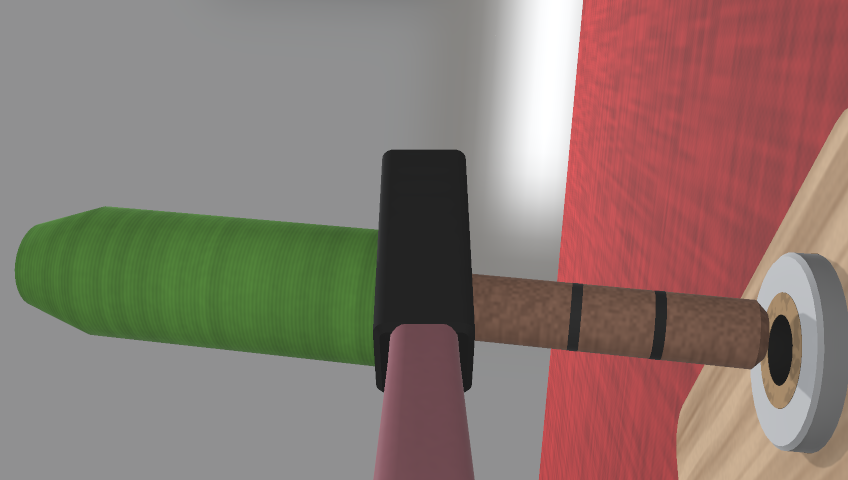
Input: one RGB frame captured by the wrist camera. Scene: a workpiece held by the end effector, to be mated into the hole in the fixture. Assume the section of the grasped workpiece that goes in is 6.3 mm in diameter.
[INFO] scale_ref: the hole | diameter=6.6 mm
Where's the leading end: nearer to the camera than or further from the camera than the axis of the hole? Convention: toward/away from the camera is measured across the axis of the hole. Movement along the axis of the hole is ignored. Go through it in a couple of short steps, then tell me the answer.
Leading end at [763, 335], hole at [780, 350]
Gap along the axis ≈ 1.9 mm
Pushed straight in, it lands at [785, 337]
Its miss has a component of 4.7 px nearer to the camera
Scale that way ≈ 3.89 px/mm
Offset = 4.7 / 3.89 = 1.2 mm
Answer: Nearer
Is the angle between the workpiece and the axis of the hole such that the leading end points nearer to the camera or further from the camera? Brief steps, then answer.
Leading end at [763, 335]
50 mm back along its center line: [241, 284]
If it were straight, that would be at [223, 295]
The difference has a component of 13.8 px further from the camera
At about 2.76 px/mm, that's 13.8 / 2.76 = 5.0 mm
Its back end leans asin(5.0 / 50) = 6° that way, so its leading end points nearer to the camera
Answer: Nearer
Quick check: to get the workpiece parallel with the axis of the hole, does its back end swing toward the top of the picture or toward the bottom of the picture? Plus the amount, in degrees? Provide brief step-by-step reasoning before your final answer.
Leading end at [763, 335]
50 mm back along its center line: [241, 284]
If it were straight, that would be at [223, 295]
The difference has a component of 12.8 px toward the top of the picture
At about 10.33 px/mm, that's 12.8 / 10.33 = 1.2 mm
Its back end leans asin(1.2 / 50) = 1° that way, so its leading end points toward the bottom of the picture
Answer: Down, 1°
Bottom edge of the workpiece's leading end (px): [761, 359]
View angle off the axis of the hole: 71°
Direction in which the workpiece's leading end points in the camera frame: [0.98, 0.09, -0.16]
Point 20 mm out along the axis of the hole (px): [562, 333]
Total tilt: 6°
